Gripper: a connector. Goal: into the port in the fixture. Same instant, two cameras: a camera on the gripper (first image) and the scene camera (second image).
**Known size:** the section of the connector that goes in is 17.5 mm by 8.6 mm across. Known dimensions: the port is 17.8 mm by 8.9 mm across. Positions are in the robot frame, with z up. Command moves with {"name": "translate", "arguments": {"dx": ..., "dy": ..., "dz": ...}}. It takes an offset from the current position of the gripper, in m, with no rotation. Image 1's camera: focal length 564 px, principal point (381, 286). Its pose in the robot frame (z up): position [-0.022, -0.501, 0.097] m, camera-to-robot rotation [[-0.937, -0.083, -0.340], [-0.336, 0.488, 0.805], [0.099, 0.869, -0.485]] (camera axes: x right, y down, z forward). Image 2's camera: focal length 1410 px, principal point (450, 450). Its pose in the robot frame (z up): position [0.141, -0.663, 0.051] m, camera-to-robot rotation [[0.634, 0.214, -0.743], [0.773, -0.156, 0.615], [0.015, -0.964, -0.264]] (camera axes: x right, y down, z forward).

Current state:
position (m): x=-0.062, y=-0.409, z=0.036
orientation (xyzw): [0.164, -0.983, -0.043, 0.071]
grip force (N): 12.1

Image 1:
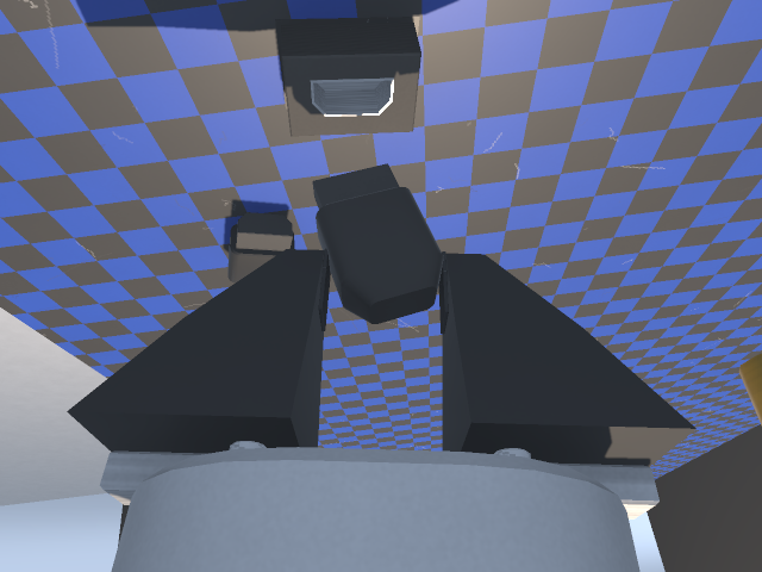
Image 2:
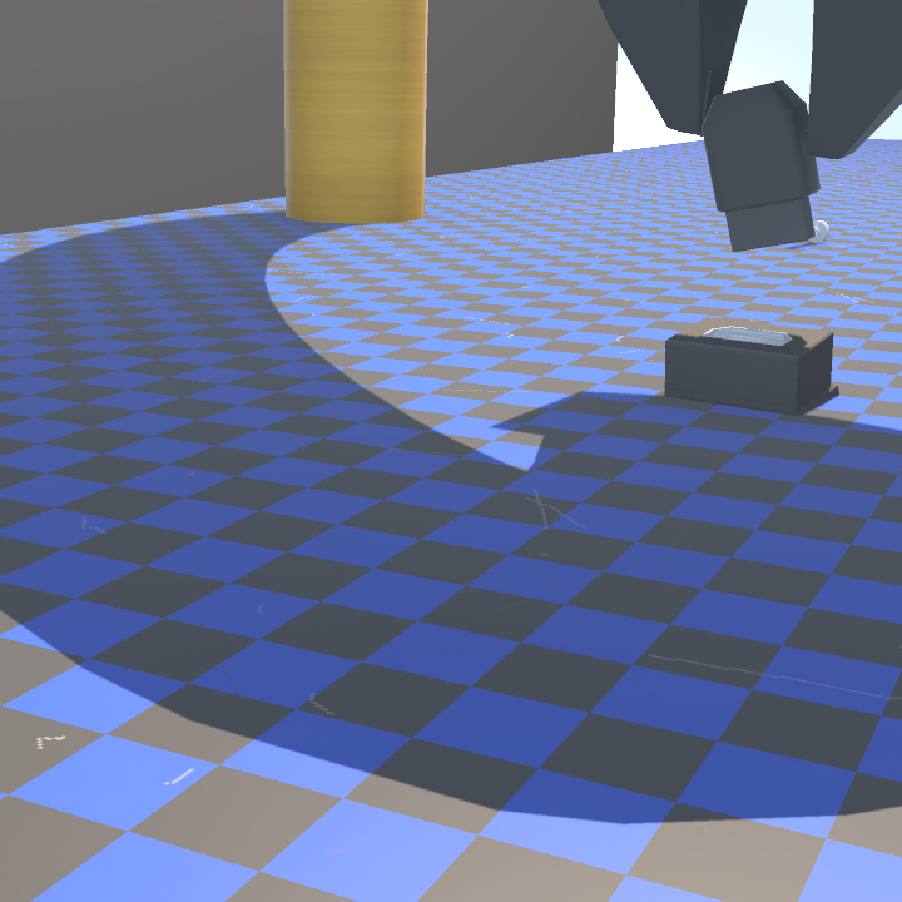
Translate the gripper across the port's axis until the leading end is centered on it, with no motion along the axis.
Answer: {"name": "translate", "arguments": {"dx": 0.001, "dy": -0.009, "dz": -0.001}}
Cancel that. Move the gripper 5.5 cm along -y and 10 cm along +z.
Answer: {"name": "translate", "arguments": {"dx": 0.000, "dy": -0.055, "dz": 0.100}}
